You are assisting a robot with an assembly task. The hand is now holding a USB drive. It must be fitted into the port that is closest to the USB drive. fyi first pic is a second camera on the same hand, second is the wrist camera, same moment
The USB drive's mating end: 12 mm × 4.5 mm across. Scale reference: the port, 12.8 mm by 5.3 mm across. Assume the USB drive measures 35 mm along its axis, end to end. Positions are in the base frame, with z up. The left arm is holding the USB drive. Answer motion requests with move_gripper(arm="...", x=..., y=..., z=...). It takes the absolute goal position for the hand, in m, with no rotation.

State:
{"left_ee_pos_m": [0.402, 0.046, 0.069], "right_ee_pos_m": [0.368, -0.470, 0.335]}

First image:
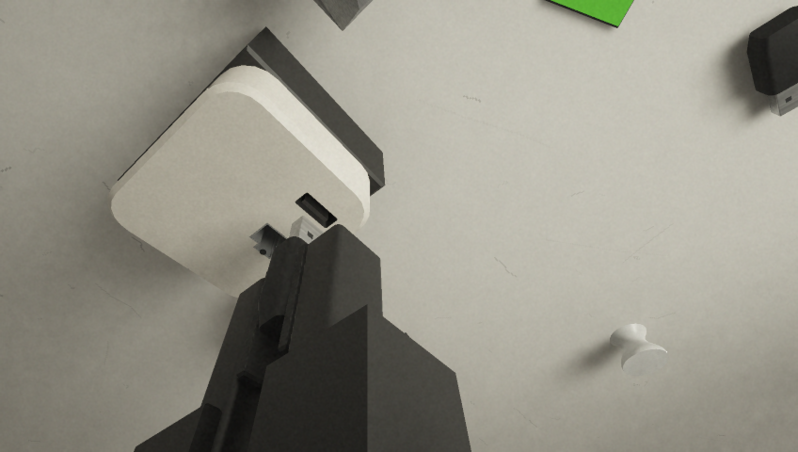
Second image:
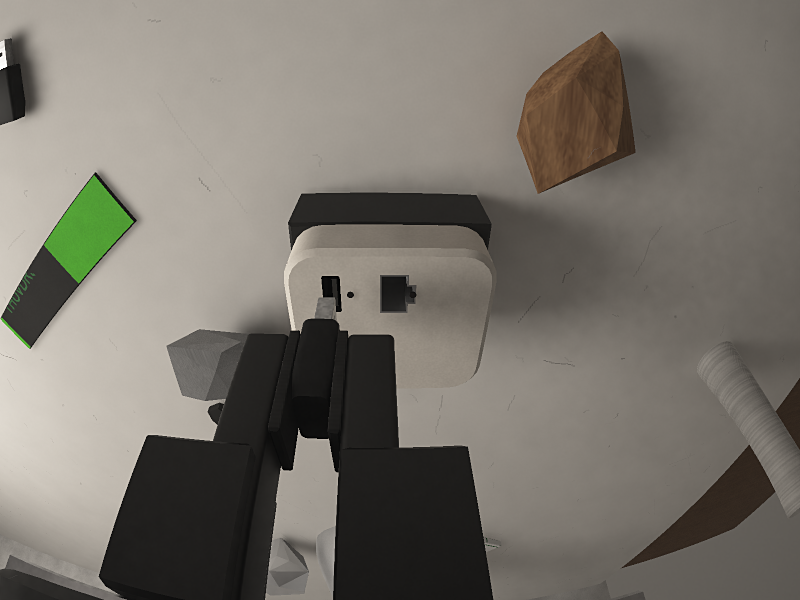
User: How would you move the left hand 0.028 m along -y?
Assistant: move_gripper(arm="left", x=0.402, y=0.018, z=0.069)

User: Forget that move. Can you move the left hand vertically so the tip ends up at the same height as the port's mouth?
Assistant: move_gripper(arm="left", x=0.402, y=0.046, z=0.059)
